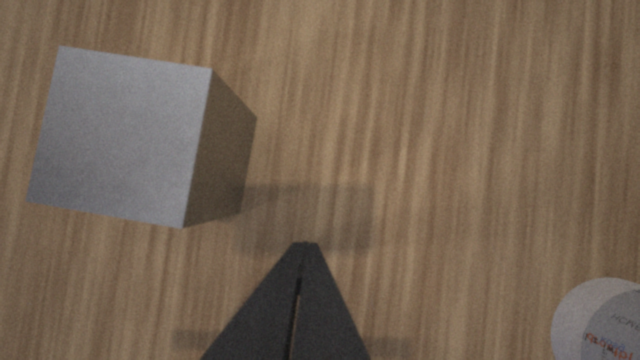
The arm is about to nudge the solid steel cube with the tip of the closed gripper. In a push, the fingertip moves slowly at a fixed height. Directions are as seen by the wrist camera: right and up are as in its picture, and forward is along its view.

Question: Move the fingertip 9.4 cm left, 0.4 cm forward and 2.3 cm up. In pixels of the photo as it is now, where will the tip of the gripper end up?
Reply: [126, 203]

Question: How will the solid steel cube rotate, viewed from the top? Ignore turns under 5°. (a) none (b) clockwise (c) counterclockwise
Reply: a

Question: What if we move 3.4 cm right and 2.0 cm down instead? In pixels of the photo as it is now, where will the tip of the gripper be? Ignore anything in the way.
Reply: [372, 287]

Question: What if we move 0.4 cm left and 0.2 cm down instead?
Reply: [297, 252]

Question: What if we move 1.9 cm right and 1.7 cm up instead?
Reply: [342, 215]

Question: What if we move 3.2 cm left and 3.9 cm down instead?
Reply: [243, 326]
